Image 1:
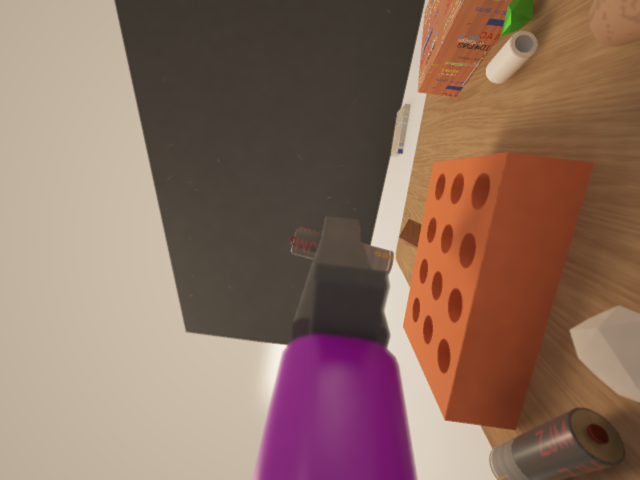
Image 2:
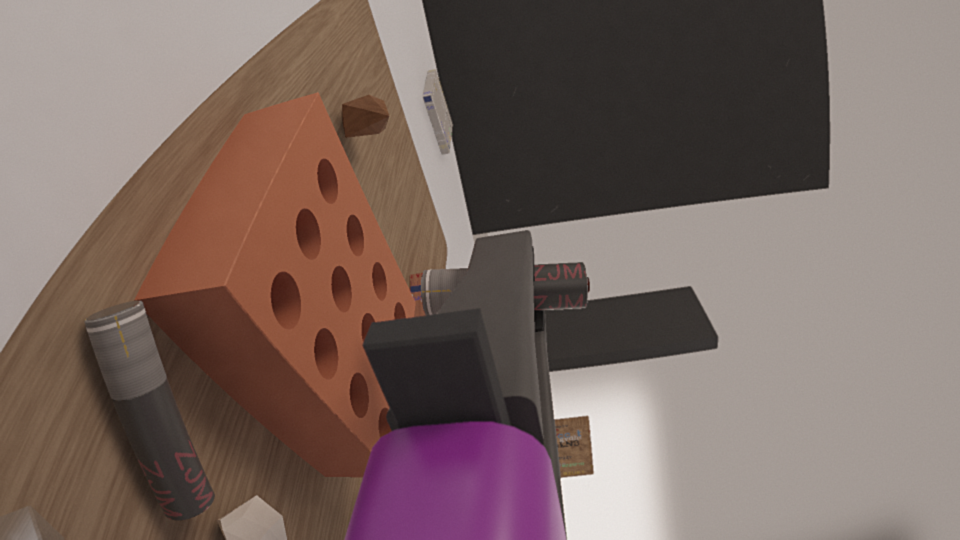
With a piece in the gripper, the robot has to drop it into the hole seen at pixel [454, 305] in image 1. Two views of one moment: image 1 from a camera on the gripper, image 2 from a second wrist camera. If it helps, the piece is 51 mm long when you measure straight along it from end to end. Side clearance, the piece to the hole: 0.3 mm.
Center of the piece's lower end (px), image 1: (389, 264)
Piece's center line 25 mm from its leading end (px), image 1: (342, 252)
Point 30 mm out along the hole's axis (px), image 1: (385, 296)
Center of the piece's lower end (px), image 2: (424, 292)
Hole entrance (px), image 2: (326, 353)
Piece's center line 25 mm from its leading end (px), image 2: (504, 289)
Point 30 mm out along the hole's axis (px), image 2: (425, 344)
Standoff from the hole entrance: 0.0253 m
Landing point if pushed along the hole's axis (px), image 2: (351, 302)
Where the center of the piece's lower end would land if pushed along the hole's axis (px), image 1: (439, 271)
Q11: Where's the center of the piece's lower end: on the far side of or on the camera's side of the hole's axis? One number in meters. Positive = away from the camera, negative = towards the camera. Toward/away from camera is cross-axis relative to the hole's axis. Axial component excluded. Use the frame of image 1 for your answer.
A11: 0.0219
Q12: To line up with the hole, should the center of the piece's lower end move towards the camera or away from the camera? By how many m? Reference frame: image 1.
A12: 0.0219 m towards
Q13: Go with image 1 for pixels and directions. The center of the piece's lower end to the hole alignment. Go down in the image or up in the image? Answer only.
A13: Down
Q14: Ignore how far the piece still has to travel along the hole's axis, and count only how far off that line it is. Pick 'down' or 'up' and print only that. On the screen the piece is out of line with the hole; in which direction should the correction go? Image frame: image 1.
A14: down
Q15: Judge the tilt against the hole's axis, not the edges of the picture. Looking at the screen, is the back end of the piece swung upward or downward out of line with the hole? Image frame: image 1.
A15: upward
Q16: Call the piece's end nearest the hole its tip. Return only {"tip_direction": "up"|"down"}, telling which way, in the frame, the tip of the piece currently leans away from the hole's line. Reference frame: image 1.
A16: {"tip_direction": "down"}
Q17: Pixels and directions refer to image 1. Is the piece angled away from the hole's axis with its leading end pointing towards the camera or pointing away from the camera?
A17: Away
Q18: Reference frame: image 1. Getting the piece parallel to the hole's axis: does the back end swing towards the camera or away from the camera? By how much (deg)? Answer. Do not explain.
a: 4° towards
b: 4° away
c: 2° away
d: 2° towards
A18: c
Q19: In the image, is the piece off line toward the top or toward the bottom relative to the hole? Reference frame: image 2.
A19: Toward the top
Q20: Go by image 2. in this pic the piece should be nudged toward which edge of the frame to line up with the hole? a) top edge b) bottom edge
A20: b
